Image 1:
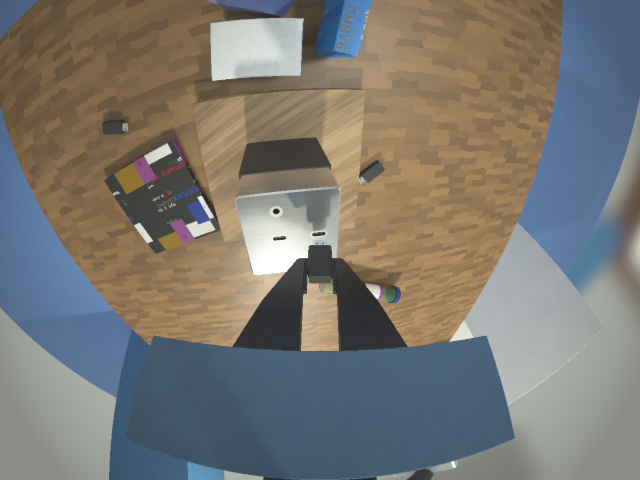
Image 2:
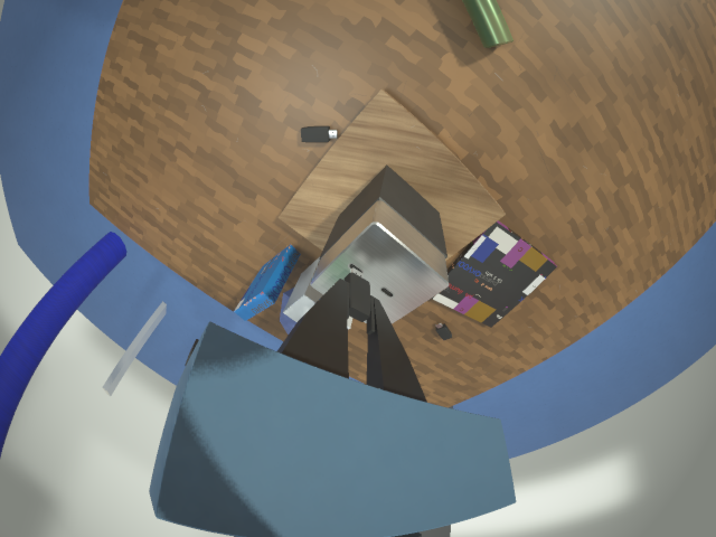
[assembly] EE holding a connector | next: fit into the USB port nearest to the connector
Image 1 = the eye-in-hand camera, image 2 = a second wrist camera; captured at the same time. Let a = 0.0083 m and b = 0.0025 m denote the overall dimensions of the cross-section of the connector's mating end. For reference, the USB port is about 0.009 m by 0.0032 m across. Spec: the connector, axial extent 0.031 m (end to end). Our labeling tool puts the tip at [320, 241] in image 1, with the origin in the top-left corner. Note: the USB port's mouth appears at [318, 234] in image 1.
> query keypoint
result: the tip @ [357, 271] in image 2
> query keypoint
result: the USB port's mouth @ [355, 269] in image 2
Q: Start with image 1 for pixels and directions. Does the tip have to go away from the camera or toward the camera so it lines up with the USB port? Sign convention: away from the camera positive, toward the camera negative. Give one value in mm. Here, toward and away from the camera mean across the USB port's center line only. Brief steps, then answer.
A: Image 1: tip at [320, 241], USB port at [318, 234]
Image 2: tip at [357, 271], USB port at [355, 269]
Let g be the gap along the axis, d the offset away from image 1's camera, and s the offset to the right in image 1
s ≈ -0.5 mm
In image 1 it looks 4.6 mm out along the axis: 0.64 g + 0.77 d = 4.6
In image 2 it looks 1.3 mm out along the axis: 0.63 g - 0.75 d - 0.22 s = 1.3
Solving: g = 4.5 mm, d = 2.2 mm
Final answer: -2.2
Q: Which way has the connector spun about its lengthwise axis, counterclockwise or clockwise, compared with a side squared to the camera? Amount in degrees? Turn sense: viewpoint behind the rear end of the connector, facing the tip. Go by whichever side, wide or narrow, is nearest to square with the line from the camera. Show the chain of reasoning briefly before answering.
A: Across its tip, its midline runs from [313, 241] to [326, 241]
Square to the camera, that would run from [313, 241] to [326, 241]
So it's rolled about 0°
Final answer: 0 degrees
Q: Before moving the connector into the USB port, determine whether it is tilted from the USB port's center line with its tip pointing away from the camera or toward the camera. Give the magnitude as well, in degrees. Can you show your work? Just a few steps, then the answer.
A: Tip at [320, 241]
30 mm back along its center line: [320, 277]
If it were straight, that would be at [329, 275]
The difference has a component of 0.2 px away from the camera
At about 1.18 px/mm, that's 0.2 / 1.18 = 0.2 mm
Its rear end leans asin(0.2 / 30) = 0° that way
Final answer: 0 degrees
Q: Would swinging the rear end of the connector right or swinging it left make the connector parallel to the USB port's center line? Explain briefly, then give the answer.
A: Tip at [320, 241]
30 mm back along its center line: [320, 277]
If it were straight, that would be at [329, 275]
The difference has a component of 9.3 px left
At about 1.82 px/mm, that's 9.3 / 1.82 = 5.1 mm
Its rear end leans asin(5.1 / 30) = 10° that way, so its tip points right
Final answer: right
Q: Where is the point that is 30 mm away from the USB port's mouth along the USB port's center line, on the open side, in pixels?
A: [327, 267]
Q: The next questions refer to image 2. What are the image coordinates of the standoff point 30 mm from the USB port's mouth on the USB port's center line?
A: [346, 305]
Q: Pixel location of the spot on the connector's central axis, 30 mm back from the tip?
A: [356, 312]
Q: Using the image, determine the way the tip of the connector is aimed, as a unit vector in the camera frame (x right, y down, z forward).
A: [0.00, -0.67, 0.74]
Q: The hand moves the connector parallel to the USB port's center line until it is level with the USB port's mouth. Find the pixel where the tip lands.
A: [358, 267]
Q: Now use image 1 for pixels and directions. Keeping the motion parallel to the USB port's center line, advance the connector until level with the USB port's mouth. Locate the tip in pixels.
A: [318, 236]
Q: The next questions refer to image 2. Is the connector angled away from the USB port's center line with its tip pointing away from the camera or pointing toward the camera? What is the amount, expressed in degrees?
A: toward, 2 degrees
